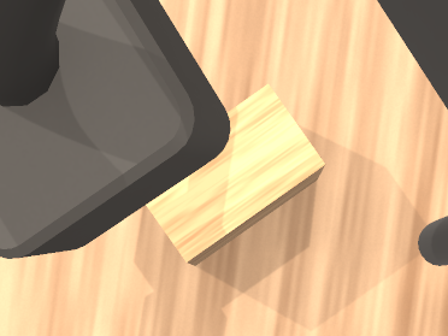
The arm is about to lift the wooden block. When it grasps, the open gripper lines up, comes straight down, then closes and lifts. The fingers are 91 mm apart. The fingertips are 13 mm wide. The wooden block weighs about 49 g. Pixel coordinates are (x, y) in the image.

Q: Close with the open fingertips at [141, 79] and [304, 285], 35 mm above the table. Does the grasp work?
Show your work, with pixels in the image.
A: Way in: clear.
The fingers overlap it by 7 mm from their tips.
Width at the pads: 33 mm
Once gripped, the pads press on it head-on.
Weight: about 49 g
Center of mass: [229, 180], 3 mm horizontally from the middle of where it's gripped
The pads can hold that.
Answer: Yes.
